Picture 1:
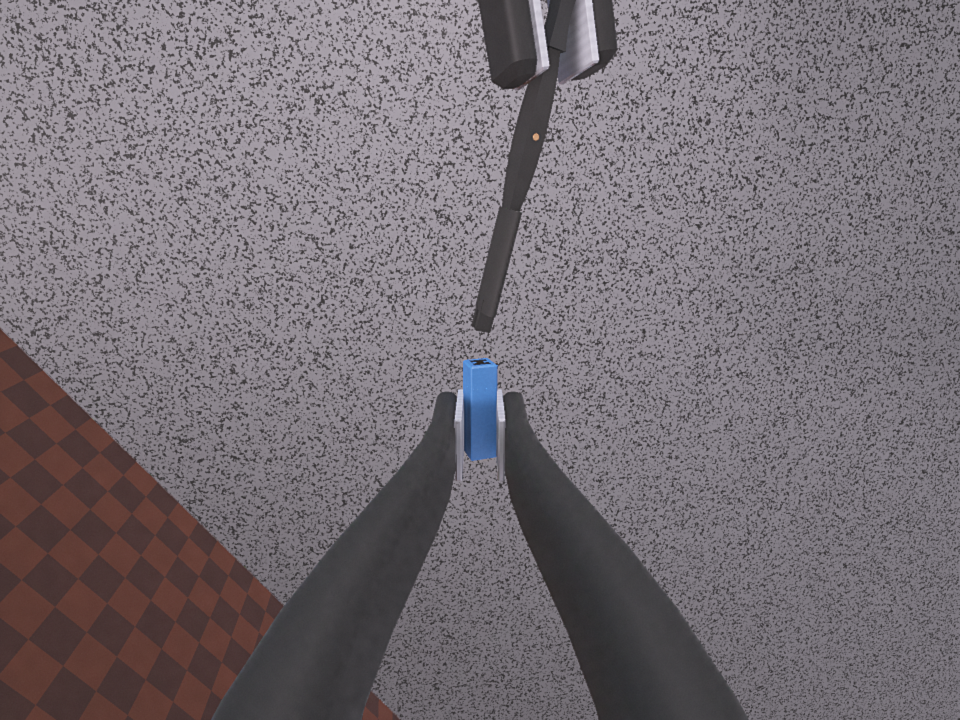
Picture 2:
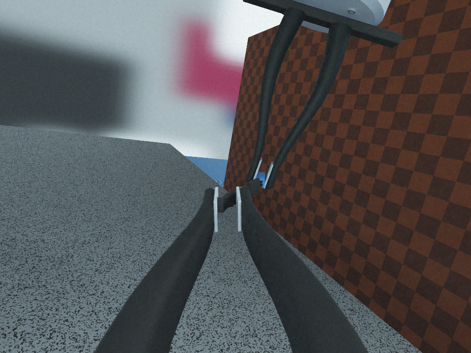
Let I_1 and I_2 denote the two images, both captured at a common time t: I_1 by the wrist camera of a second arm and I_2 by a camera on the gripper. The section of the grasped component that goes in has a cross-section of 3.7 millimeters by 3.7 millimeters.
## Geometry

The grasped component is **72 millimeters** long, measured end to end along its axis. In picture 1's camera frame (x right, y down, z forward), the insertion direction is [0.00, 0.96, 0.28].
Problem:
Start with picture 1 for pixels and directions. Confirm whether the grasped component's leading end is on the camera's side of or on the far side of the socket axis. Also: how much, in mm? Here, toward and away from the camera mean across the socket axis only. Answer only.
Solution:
camera's side, 1.4 mm
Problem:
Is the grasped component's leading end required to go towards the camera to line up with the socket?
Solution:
no
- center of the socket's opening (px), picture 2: x=259, y=183
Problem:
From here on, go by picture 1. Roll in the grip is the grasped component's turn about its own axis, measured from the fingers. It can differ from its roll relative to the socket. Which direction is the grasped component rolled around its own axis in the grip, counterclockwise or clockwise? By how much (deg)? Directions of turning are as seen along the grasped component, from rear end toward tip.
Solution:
Can't tell exactly from this view: probably between 27 deg clockwise and 3 deg counterclockwise. A closer look or another angle would help.
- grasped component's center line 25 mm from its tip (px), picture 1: x=507, y=222
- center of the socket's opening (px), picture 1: x=479, y=362
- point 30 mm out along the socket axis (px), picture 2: x=257, y=194
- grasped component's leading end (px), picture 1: x=480, y=329
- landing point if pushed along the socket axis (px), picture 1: x=480, y=363
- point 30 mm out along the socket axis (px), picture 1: x=479, y=233
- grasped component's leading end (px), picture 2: x=259, y=184
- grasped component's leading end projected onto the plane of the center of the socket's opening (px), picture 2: x=260, y=181
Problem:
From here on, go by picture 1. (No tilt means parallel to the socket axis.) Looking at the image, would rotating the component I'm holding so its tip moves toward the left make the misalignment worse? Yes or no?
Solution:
Yes
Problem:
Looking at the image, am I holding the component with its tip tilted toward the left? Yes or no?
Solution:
Yes
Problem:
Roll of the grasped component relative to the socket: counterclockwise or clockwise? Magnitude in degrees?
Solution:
Unclear from this view: probably between 26 deg clockwise and 5 deg counterclockwise. A closer look or another angle would help.
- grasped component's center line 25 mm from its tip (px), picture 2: x=249, y=189
